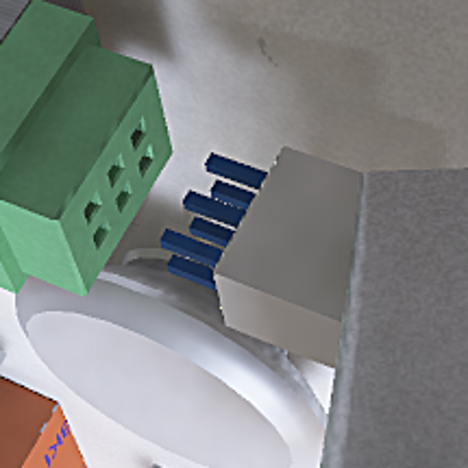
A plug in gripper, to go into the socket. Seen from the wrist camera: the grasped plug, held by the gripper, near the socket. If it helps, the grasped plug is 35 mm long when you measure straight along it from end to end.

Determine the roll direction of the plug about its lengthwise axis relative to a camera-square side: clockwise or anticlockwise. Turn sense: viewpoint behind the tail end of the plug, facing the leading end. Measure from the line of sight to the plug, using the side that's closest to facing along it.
clockwise

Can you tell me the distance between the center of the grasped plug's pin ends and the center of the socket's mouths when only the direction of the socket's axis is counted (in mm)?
8.6

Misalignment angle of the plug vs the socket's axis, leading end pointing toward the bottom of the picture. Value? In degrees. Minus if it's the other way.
0

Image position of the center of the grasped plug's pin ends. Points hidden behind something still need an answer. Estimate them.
[189, 212]

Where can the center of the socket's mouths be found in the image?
[120, 183]

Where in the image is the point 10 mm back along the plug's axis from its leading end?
[275, 244]

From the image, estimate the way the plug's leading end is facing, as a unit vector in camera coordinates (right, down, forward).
[-0.89, -0.33, 0.33]

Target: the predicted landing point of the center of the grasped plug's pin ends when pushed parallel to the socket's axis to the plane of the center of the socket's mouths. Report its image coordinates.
[119, 185]
